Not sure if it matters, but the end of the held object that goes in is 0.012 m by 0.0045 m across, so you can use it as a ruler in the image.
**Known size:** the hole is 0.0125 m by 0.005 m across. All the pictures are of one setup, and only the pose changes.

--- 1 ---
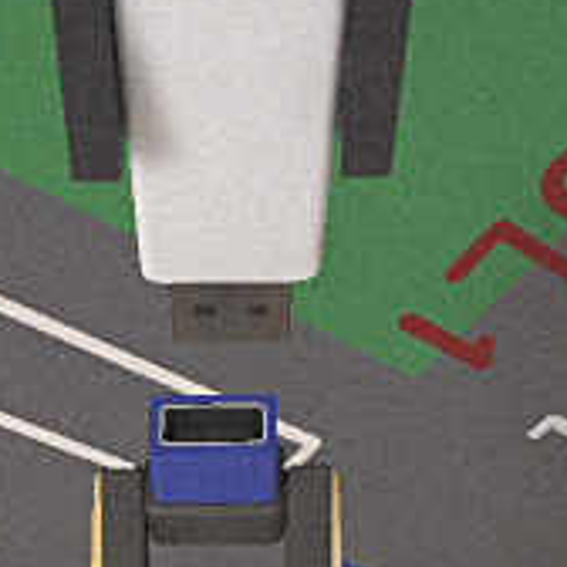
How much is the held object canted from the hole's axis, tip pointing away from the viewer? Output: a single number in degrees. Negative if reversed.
1
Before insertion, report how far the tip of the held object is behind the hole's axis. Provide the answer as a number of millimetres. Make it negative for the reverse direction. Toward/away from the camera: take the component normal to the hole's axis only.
-3.6
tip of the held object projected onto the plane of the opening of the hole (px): x=233, y=448

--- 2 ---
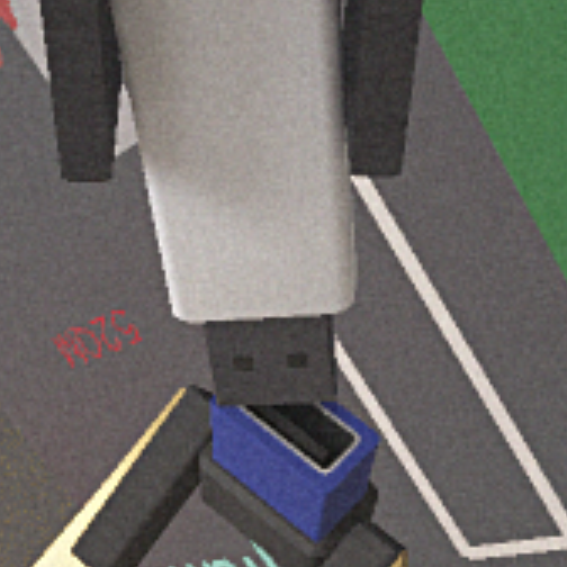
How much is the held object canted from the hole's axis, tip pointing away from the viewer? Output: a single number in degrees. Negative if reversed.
-19
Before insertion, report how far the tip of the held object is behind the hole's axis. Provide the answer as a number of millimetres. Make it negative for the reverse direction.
1.6
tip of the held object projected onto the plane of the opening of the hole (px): x=276, y=402

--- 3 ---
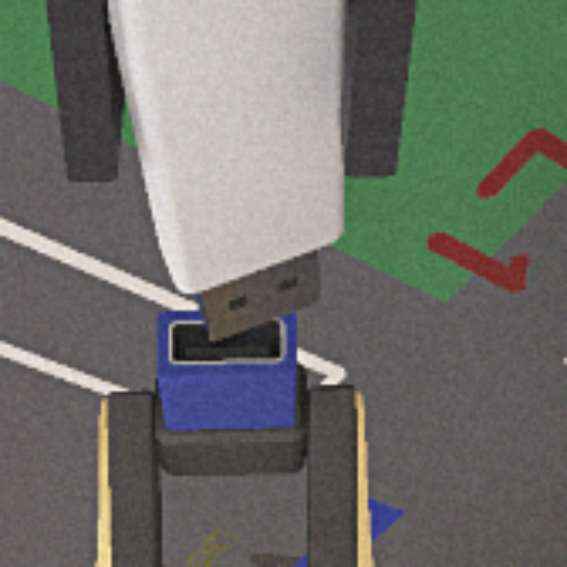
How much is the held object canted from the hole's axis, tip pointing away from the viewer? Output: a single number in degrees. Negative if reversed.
2
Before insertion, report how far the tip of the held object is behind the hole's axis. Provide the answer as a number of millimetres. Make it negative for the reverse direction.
-3.5
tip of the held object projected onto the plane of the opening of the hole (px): x=259, y=365

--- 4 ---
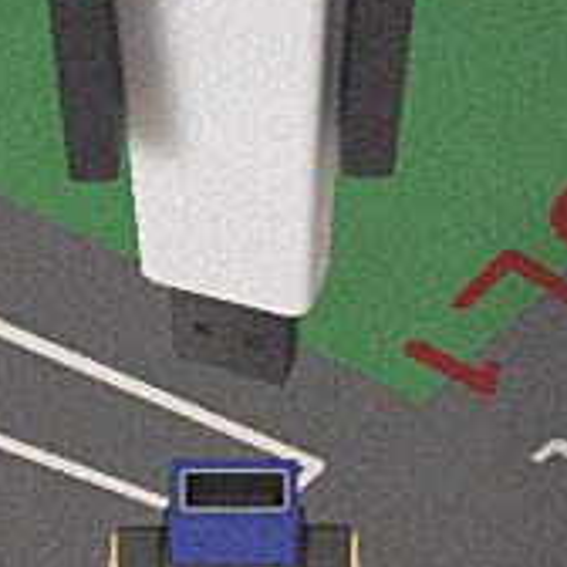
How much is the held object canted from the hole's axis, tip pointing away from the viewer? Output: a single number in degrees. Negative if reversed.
-8
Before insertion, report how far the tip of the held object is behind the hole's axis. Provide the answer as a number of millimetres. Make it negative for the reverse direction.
1.4
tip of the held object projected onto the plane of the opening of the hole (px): x=235, y=479
